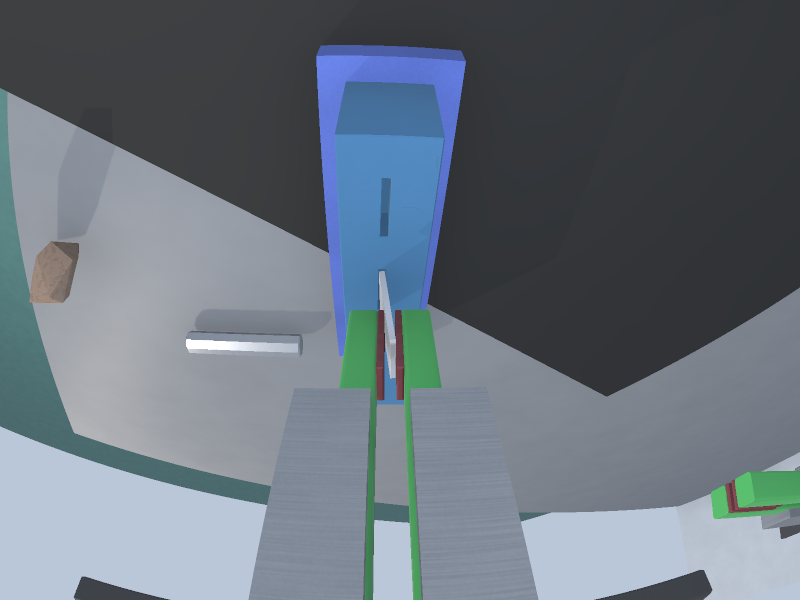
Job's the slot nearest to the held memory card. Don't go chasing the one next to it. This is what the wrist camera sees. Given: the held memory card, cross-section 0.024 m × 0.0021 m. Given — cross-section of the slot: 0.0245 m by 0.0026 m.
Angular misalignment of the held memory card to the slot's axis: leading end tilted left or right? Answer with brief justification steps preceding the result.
Leading end at (382, 291)
30 mm back along its center line: (392, 357)
If it were straight, that would be at (381, 357)
The difference has a component of 10.8 px right
At about 2.86 px/mm, that's 10.8 / 2.86 = 3.8 mm
Its rear end leans asin(3.8 / 30) = 7° that way, so its leading end points left
Answer: left
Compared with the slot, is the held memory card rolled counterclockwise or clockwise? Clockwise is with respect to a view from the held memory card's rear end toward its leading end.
counterclockwise
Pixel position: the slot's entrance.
(382, 290)
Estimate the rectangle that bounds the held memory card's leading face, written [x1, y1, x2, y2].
[378, 270, 385, 310]
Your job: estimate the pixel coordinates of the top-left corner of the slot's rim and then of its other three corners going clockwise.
(379, 269), (386, 269), (384, 309), (378, 309)
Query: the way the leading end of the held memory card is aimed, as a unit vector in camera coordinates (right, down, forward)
[-0.14, -0.78, 0.61]
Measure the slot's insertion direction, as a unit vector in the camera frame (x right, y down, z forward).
[-0.02, -0.78, 0.62]
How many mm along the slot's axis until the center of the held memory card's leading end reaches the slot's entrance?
0.4 mm
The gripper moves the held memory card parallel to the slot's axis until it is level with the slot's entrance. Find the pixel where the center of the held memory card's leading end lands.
(382, 290)
